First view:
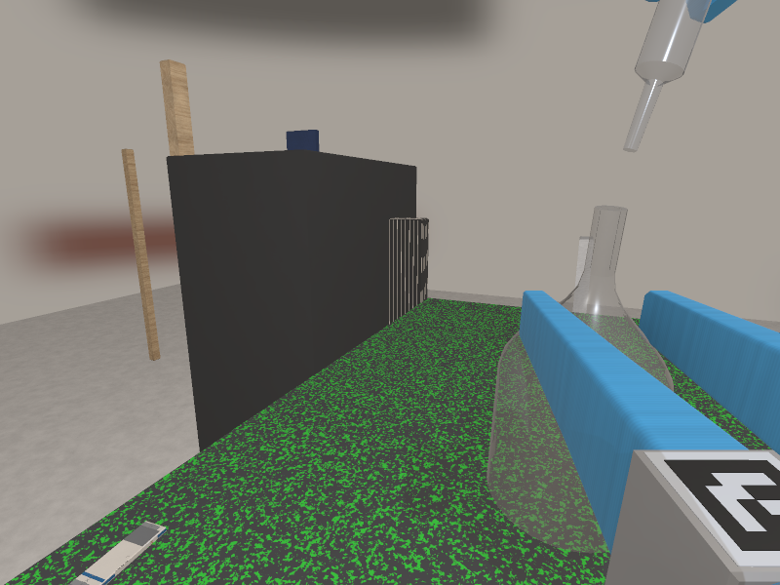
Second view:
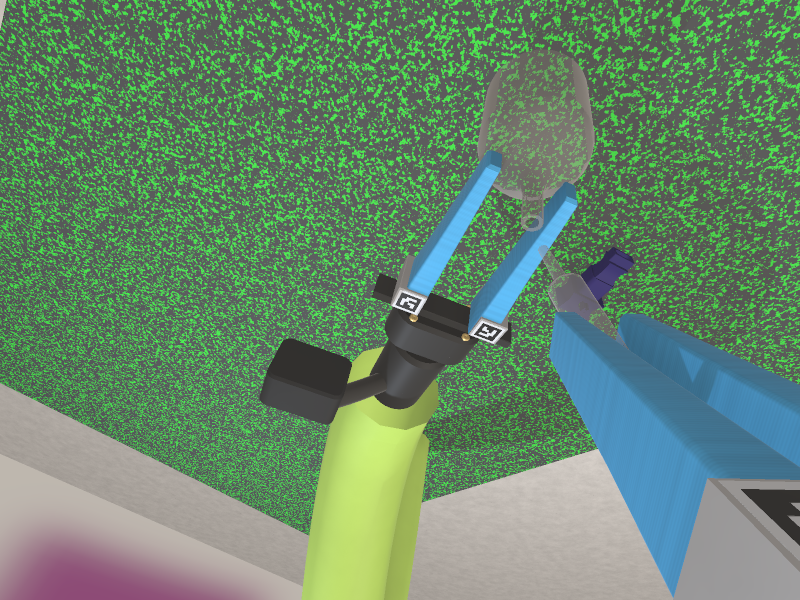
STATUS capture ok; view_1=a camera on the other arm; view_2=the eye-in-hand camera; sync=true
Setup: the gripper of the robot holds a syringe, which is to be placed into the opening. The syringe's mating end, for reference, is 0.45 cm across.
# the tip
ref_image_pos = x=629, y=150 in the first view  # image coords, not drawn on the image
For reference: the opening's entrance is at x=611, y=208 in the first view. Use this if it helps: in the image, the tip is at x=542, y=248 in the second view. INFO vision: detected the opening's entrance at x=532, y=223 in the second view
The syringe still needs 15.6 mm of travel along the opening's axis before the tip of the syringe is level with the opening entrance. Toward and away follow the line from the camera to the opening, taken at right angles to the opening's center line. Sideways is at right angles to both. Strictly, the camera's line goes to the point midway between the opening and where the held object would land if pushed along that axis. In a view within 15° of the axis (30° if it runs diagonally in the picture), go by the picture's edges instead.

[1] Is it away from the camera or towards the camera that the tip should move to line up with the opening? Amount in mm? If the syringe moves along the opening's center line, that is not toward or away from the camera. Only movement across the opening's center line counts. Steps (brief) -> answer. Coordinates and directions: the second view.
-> The second view: tip at x=542, y=248, opening at x=532, y=223
The first view: tip at x=629, y=150, opening at x=611, y=208
Let g be the gap along the axis, d the offset away from the second view's camera, and s the offset to the right in the second view
s ≈ 4.0 mm
In the second view it looks 9.6 mm out along the axis: 0.63 g + 0.78 d - 0.01 s = 9.6
In the first view it looks 16.0 mm out along the axis: 0.99 g - 0.09 d + 0.14 s = 16.0
Solving: g = 15.6 mm, d = -0.2 mm
Answer: Away, 0.2 mm

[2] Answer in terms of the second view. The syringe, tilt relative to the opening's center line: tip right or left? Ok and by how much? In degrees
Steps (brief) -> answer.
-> Tip at x=542, y=248
30 mm back along its center line: x=575, y=304
If it were straight, that would be at x=542, y=309
The difference has a component of 33.3 px right
At about 3.23 px/mm, that's 33.3 / 3.23 = 10.3 mm
Its tail end leans asin(10.3 / 30) = 20° that way, so its tip points left
Answer: Left, 20 degrees

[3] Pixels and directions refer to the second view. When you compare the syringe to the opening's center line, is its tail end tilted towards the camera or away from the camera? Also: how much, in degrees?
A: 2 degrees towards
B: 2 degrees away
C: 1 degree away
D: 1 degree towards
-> A

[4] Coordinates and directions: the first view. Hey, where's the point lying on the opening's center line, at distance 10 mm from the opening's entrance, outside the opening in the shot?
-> x=617, y=172

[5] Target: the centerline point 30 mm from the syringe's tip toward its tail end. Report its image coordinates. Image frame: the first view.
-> x=670, y=38

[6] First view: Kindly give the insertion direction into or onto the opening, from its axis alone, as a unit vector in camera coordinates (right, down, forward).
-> [0.00, 0.93, 0.36]

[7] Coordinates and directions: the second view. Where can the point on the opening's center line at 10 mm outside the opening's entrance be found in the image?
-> x=531, y=239

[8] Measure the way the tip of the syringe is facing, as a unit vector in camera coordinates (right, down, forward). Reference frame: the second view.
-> [-0.13, -0.69, 0.72]

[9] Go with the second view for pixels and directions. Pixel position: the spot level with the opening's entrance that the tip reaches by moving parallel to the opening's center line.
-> x=542, y=222

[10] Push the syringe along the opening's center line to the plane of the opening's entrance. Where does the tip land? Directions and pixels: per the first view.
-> x=619, y=206

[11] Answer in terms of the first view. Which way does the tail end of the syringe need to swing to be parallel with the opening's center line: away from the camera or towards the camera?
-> Towards
